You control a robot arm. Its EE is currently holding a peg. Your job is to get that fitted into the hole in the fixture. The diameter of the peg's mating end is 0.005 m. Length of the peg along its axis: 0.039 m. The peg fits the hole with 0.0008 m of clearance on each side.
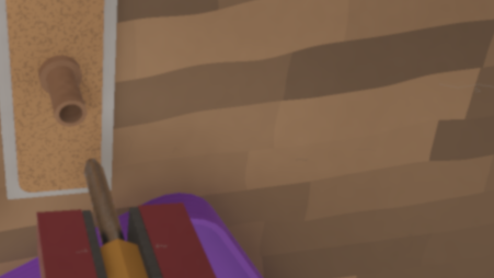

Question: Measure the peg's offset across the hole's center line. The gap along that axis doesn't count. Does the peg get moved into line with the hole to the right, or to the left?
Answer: left
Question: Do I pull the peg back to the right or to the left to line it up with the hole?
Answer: left
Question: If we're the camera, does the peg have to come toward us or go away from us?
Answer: toward us
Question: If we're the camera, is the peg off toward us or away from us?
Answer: away from us
